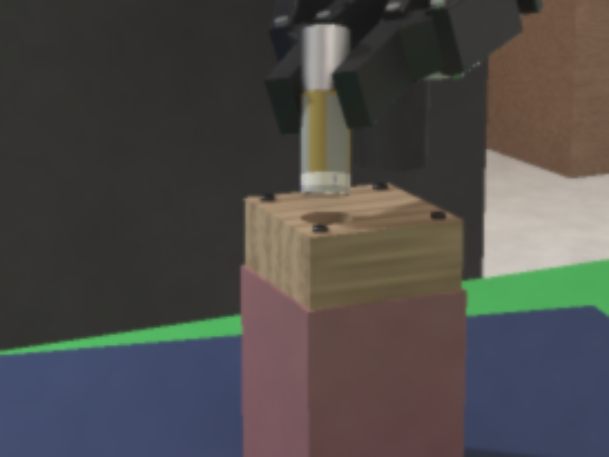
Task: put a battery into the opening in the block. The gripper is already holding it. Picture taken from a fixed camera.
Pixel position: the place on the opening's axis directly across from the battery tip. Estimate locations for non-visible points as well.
(327, 194)
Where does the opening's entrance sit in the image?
(327, 217)
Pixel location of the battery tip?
(325, 195)
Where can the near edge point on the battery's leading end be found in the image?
(325, 192)
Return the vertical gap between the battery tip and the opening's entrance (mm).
7.1
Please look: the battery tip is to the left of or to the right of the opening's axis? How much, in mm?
0.6 mm left
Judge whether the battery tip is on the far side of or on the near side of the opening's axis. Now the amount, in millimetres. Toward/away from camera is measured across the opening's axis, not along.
Can't tell exactly from this view: somewhere between 7.0 mm to the near side and 5.0 mm to the far side. A closer look or another angle would help.
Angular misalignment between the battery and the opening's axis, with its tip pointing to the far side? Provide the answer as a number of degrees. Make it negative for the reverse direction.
-21.6
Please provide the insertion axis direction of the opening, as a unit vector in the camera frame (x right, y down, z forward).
[-0.01, 0.97, 0.26]
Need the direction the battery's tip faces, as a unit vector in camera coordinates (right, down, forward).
[0.00, 0.99, -0.11]
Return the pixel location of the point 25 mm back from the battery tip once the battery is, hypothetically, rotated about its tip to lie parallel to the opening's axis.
(325, 112)
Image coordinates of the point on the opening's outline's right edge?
(354, 217)
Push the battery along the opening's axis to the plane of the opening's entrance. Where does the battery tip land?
(325, 218)
